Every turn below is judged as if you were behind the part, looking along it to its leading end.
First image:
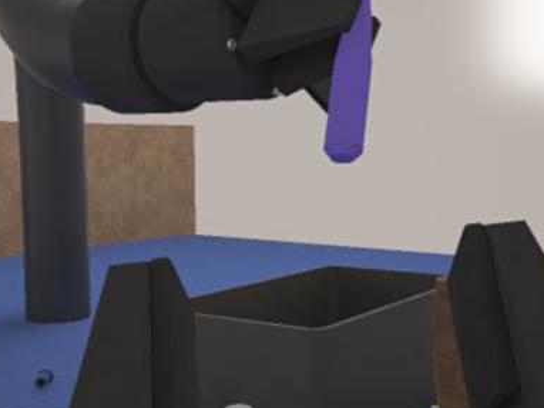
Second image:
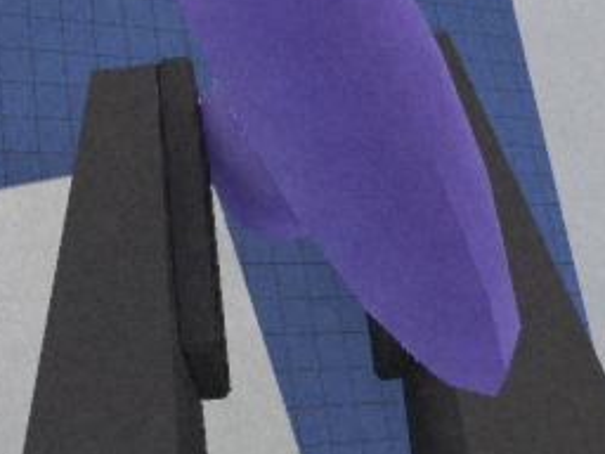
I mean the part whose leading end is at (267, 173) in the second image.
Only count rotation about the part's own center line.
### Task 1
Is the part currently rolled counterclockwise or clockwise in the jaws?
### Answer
counterclockwise

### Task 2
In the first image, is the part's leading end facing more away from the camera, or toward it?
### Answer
toward
